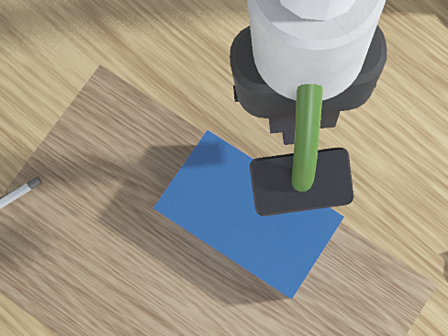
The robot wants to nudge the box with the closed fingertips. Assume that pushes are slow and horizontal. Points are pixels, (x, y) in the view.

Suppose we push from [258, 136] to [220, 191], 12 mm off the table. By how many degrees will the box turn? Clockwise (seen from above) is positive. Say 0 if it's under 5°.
-31
